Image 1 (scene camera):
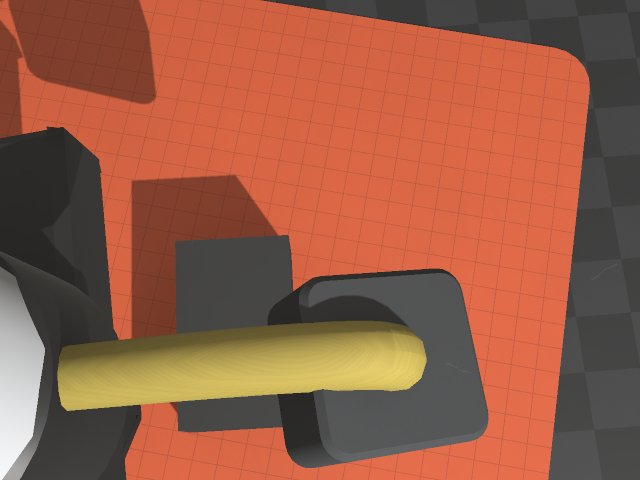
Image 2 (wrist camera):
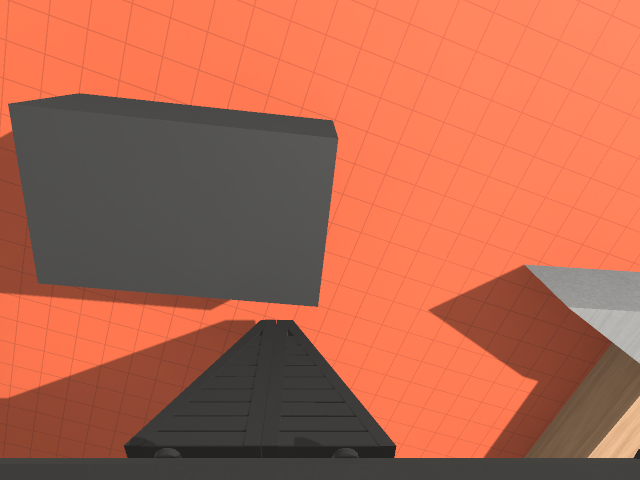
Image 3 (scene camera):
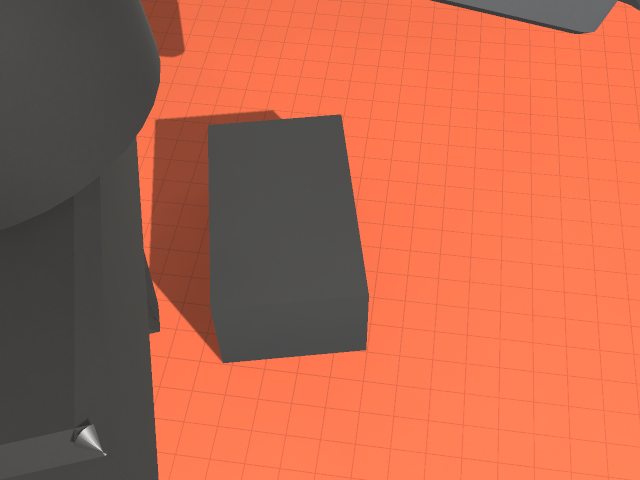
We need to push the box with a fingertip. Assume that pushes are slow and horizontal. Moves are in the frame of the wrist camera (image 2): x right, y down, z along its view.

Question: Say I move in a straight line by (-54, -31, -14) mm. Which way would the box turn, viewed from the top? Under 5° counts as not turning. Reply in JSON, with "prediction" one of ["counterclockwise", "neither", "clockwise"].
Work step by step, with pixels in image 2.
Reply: The push goes from (277, 342) to (75, 240).
In image 2, it goes mostly left.
The center of mass is at (194, 196). Projected to the push's height, it's at (199, 191).
The push's line passes below the center of mass.
Pushing left, below the center of mass, turns it clockwise.
Answer: {"prediction": "clockwise"}

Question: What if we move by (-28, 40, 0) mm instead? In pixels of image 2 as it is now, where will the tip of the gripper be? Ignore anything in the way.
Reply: (187, 474)
